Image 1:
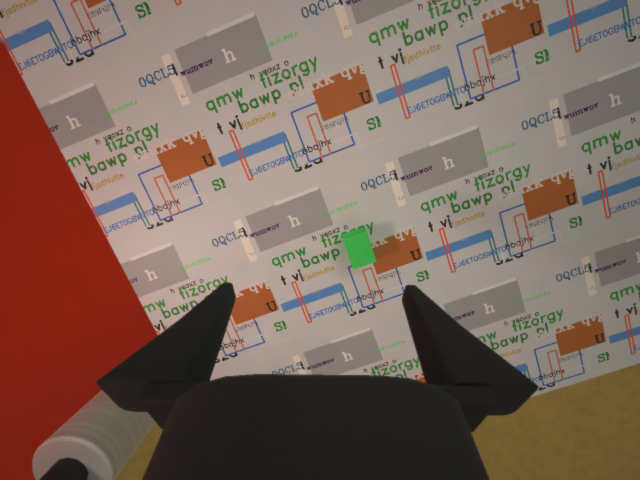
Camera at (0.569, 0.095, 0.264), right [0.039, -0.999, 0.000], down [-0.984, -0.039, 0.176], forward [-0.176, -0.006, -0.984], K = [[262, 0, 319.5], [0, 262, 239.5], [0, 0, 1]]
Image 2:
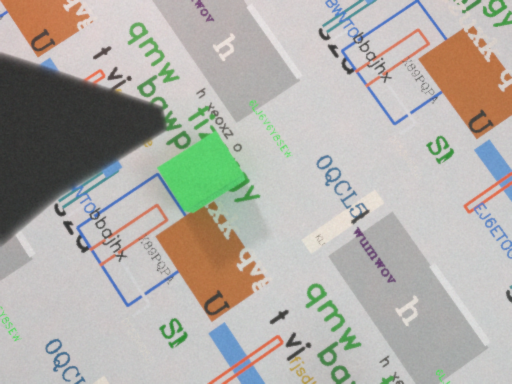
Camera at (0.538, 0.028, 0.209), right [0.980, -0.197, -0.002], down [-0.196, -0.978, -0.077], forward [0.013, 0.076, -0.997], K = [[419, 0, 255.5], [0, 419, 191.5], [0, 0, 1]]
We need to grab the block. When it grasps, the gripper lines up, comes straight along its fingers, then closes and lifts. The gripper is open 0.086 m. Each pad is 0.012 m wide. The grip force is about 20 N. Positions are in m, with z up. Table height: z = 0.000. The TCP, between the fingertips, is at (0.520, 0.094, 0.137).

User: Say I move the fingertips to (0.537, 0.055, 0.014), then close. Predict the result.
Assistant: It's held firmly, and lifts cleanly.

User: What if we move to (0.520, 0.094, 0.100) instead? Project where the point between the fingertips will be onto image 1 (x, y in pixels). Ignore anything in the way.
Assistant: (319, 270)

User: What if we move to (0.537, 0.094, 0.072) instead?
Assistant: (320, 236)

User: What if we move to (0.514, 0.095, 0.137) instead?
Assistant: (315, 301)

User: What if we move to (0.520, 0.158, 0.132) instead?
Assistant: (197, 283)
